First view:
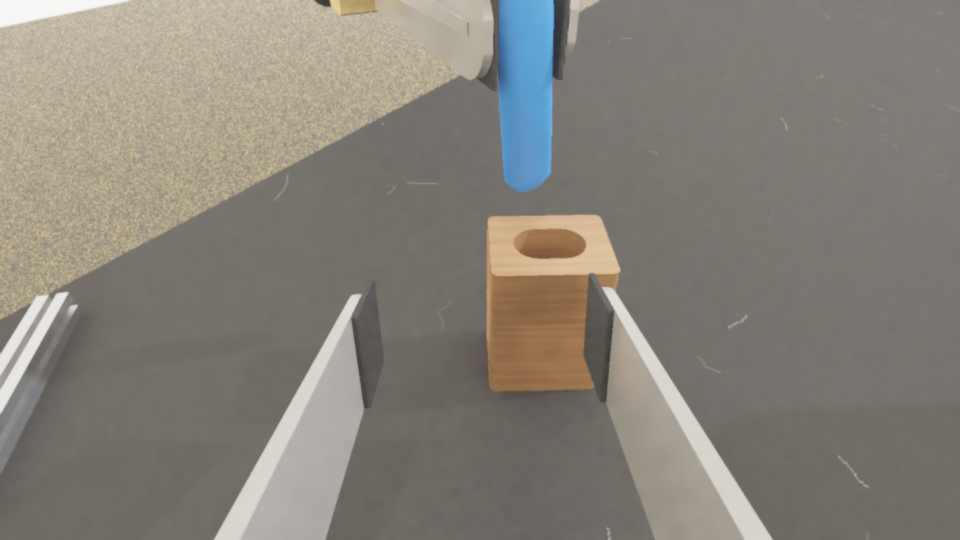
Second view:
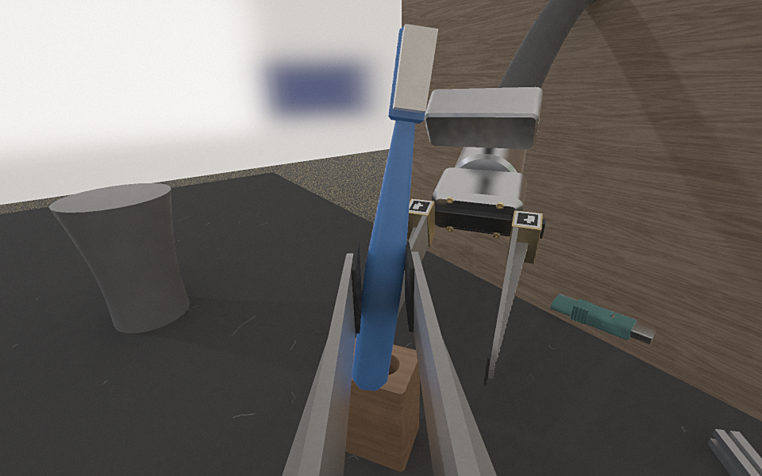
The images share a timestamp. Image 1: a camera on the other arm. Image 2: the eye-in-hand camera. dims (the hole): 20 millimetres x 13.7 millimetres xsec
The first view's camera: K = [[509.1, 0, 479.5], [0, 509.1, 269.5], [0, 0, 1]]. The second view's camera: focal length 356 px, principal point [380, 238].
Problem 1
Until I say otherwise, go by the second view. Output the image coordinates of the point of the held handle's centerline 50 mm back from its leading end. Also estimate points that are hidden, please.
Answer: [385, 266]
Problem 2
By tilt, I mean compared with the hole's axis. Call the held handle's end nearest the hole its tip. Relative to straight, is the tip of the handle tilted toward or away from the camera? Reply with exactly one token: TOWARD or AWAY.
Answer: TOWARD
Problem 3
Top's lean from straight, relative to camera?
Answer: 7° away from the camera.
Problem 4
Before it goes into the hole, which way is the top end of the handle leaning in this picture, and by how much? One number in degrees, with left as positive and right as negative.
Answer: -9°
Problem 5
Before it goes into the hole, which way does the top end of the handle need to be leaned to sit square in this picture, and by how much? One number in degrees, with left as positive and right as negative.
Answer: 9°
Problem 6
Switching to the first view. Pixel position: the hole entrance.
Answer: [549, 243]
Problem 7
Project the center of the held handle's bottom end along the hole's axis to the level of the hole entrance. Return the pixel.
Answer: [526, 204]
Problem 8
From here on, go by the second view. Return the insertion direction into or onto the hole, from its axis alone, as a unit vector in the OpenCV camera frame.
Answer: [0.03, 0.92, 0.40]
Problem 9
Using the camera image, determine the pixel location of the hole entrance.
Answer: [377, 362]
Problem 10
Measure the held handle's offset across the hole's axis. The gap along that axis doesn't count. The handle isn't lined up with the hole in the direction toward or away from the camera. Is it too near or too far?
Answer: Too near
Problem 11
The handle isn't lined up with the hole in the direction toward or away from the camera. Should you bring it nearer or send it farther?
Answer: Farther
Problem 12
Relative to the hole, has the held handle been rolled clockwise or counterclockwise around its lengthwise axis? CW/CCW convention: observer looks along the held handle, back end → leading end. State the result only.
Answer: counterclockwise
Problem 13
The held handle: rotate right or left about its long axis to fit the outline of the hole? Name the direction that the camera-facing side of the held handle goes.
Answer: left
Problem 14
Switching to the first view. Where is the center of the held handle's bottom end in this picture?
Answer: [527, 184]
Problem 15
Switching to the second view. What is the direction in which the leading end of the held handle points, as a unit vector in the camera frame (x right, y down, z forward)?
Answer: [-0.13, 0.95, 0.27]
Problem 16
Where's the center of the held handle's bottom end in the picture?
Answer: [368, 386]
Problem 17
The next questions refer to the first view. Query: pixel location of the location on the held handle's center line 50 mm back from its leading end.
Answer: [523, 11]
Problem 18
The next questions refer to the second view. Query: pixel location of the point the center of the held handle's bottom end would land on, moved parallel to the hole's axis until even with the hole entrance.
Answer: [369, 398]
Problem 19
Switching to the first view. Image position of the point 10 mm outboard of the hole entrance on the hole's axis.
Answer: [553, 212]
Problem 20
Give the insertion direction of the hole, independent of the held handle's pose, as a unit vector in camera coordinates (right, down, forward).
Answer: [0.00, 0.77, 0.64]
